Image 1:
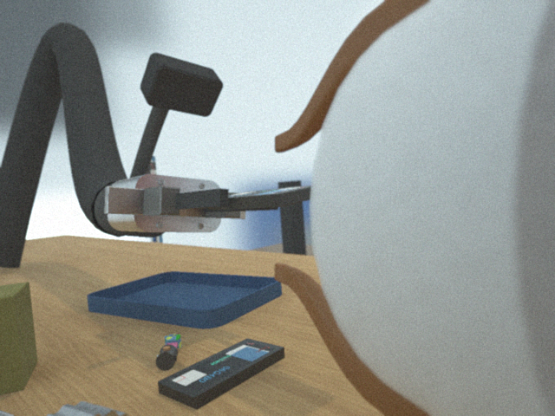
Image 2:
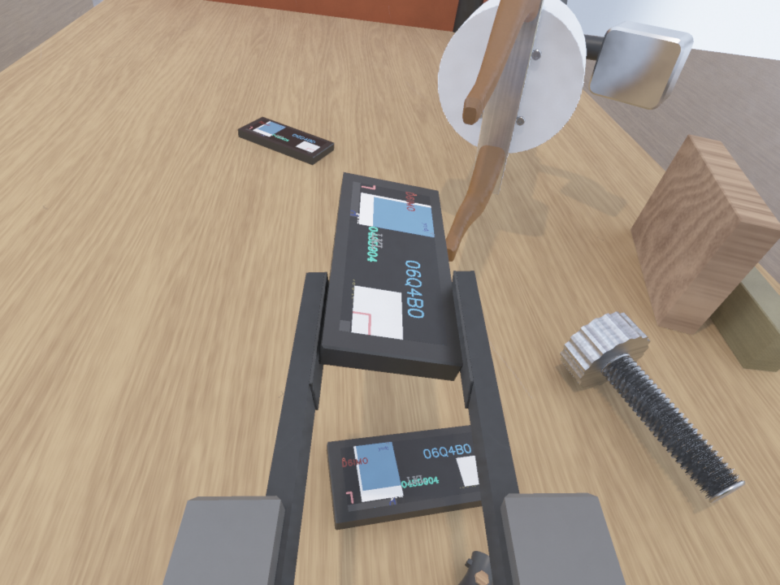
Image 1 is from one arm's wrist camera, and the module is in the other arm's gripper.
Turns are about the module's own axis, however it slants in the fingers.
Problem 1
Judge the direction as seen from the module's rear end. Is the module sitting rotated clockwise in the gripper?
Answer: Yes
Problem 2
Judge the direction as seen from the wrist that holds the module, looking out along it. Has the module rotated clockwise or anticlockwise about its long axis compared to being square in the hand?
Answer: Clockwise
